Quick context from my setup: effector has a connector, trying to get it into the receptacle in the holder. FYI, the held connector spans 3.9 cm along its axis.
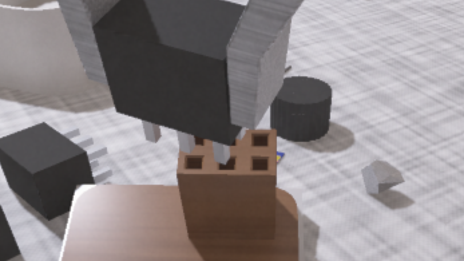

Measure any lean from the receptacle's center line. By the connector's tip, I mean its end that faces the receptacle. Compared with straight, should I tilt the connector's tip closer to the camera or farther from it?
Farther from the camera.
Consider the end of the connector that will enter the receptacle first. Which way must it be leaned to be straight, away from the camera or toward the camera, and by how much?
Away from the camera, 2.4°
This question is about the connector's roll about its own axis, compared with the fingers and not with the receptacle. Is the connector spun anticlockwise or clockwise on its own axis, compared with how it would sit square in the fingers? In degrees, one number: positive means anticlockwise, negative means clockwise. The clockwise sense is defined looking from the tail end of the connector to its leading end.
0.0
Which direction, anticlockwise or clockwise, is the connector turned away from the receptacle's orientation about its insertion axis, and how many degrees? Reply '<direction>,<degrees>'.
clockwise,22.3
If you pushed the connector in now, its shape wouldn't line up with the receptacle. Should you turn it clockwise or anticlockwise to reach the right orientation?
Turn it anticlockwise.
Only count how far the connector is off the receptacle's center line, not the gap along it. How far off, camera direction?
15.0 mm too close to the camera.
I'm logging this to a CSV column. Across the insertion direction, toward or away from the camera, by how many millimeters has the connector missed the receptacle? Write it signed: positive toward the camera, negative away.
15.0
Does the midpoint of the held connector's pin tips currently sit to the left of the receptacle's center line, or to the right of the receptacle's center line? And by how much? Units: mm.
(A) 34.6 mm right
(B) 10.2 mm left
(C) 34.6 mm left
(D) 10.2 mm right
B
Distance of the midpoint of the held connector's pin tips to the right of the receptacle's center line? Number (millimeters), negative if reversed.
-10.2
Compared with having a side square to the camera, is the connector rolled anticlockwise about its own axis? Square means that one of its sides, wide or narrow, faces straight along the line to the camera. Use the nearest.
No
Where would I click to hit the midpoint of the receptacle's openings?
[227, 150]
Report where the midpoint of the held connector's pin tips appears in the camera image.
[196, 136]
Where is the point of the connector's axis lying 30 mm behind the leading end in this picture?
[184, 49]
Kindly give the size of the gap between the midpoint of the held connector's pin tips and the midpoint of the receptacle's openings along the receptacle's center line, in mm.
21.7 mm
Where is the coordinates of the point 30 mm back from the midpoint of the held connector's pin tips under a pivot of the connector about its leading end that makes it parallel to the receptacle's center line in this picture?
[184, 52]
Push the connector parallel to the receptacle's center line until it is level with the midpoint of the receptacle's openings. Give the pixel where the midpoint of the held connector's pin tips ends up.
[202, 183]
